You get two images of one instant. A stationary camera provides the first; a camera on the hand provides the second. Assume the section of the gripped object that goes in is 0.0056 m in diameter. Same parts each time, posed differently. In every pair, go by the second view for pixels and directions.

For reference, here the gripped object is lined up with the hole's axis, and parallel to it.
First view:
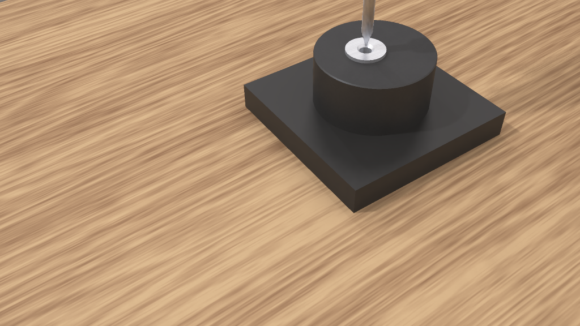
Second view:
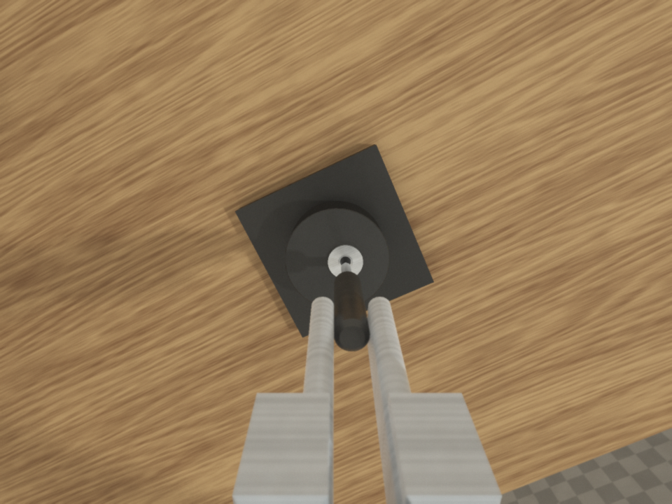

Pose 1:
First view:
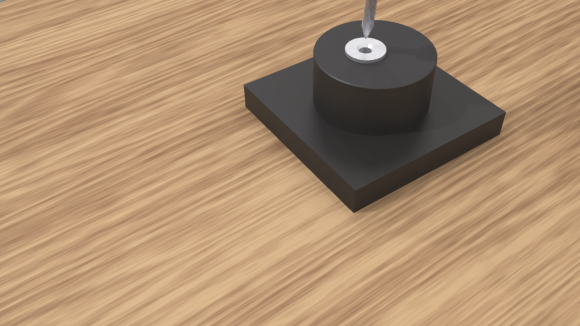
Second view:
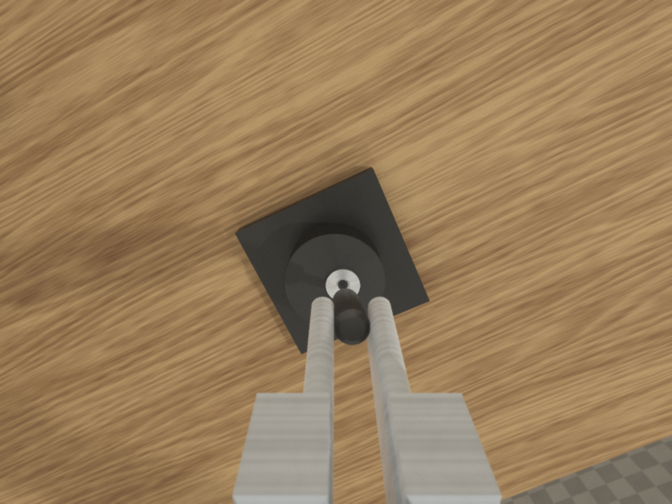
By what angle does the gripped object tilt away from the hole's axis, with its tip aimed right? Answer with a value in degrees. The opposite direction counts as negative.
-2
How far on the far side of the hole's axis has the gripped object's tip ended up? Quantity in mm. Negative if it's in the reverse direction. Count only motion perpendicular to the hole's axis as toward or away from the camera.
1.4
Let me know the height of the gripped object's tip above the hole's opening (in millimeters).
5.1

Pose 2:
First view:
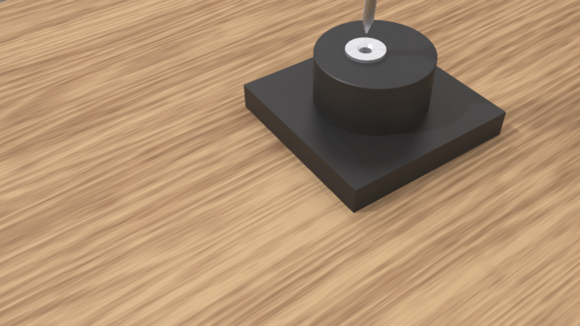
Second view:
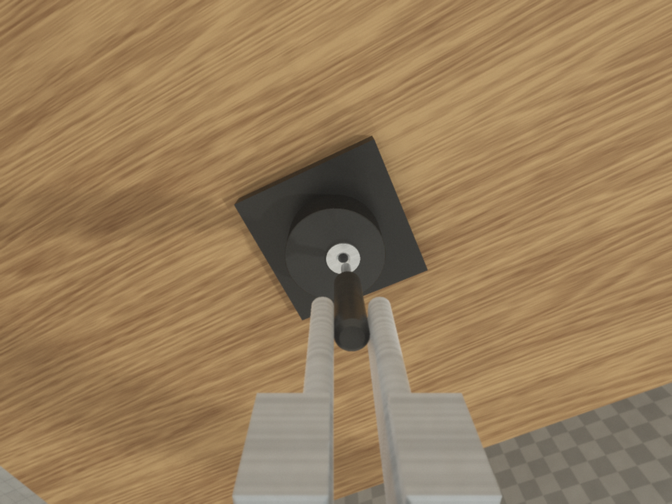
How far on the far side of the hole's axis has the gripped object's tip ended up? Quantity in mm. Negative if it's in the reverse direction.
-2.2
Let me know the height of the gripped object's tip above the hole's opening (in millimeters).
10.5
